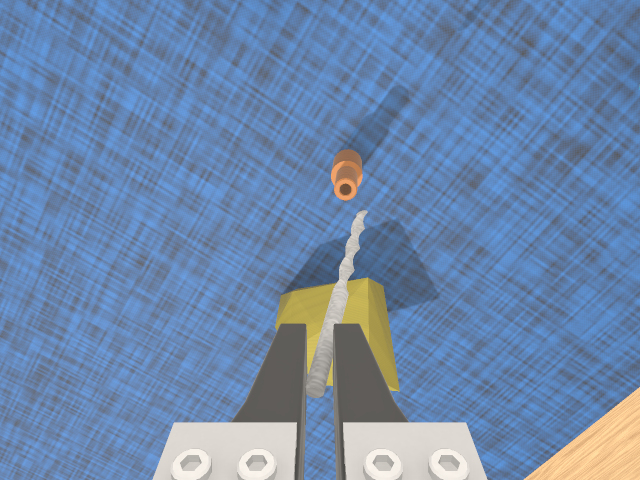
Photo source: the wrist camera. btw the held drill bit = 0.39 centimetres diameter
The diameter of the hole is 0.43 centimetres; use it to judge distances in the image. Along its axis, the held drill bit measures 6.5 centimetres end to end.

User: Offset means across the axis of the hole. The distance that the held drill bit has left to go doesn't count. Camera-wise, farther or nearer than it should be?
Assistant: Nearer

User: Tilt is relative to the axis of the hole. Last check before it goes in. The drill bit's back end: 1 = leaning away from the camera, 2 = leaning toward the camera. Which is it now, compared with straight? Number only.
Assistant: 1

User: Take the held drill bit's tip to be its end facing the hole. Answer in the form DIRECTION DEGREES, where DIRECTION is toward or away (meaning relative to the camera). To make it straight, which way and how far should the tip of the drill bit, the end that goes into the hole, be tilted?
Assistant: away 12

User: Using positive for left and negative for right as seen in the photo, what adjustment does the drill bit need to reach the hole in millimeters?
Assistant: +6 mm

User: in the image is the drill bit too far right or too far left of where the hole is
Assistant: too far right

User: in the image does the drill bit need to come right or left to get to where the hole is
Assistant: left

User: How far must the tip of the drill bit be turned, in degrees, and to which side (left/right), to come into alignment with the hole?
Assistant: 8 degrees, left

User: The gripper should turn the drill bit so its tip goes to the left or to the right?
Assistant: So the tip goes to the left.

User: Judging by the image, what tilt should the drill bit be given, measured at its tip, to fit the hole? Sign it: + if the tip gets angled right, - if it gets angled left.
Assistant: -8°
